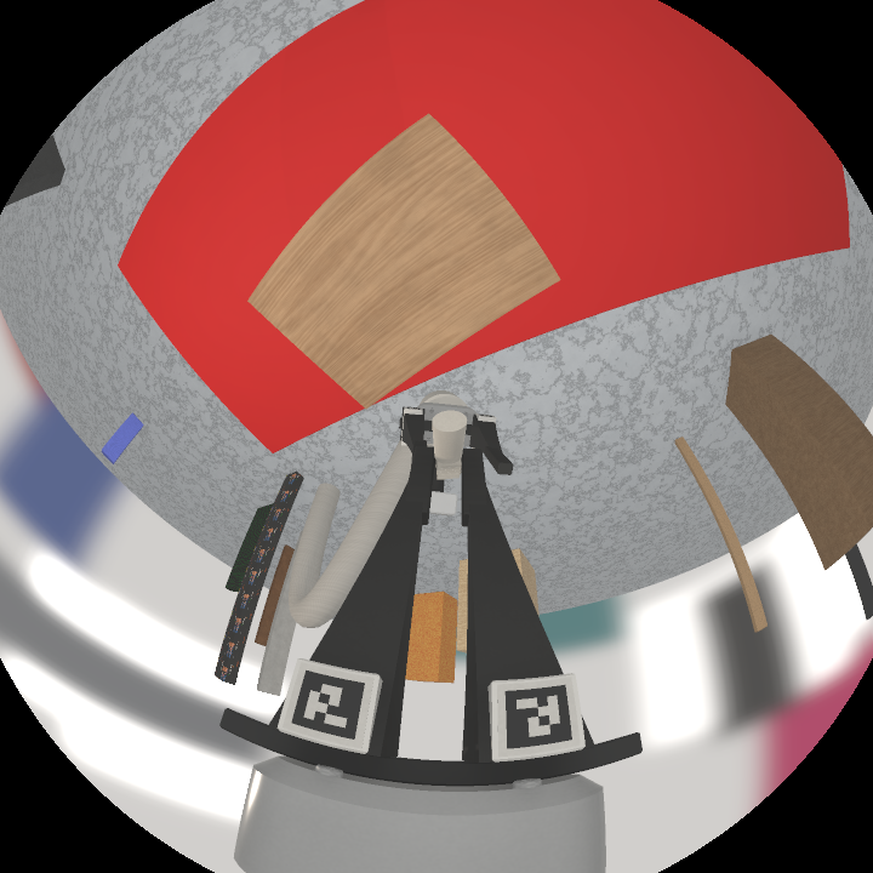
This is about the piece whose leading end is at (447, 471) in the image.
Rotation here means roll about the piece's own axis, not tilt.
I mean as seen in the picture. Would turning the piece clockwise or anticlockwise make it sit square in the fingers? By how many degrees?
clockwise, 8°
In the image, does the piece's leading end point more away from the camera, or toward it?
away
